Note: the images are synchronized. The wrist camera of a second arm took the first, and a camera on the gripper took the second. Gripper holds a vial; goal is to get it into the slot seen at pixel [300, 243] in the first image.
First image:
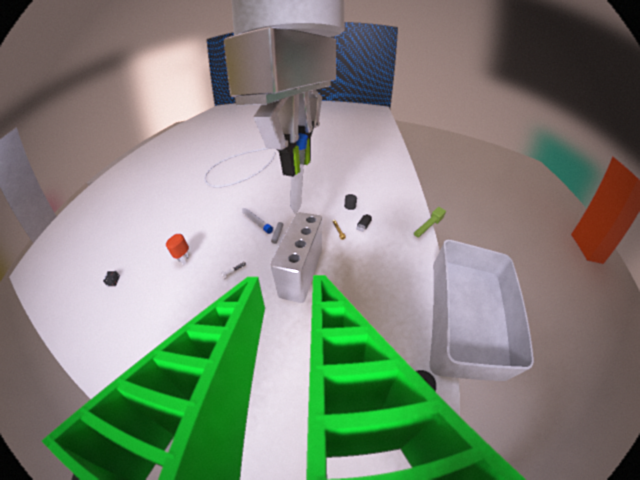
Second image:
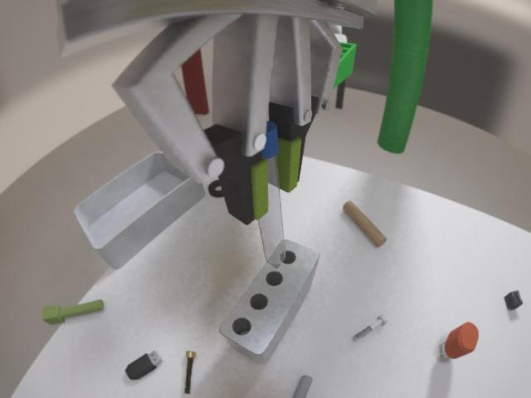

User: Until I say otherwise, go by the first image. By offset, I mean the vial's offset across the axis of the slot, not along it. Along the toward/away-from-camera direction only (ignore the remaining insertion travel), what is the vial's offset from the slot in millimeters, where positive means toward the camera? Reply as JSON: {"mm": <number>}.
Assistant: {"mm": -9.7}
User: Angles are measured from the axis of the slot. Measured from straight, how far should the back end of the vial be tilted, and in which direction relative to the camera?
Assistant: 2.6°, away from the camera
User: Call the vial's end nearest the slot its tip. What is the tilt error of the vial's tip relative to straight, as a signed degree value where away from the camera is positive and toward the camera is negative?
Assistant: +2.6°
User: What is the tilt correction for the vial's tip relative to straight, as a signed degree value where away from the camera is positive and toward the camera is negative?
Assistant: -2.6°
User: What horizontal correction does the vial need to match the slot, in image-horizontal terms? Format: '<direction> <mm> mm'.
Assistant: right 2.9 mm
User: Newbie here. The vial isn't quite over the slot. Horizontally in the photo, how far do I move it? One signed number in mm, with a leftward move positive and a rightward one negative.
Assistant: -2.9 mm
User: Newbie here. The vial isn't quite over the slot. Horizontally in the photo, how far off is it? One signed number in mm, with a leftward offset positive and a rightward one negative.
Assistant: +2.9 mm
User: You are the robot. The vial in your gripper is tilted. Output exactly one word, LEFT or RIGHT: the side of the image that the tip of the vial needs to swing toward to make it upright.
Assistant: RIGHT
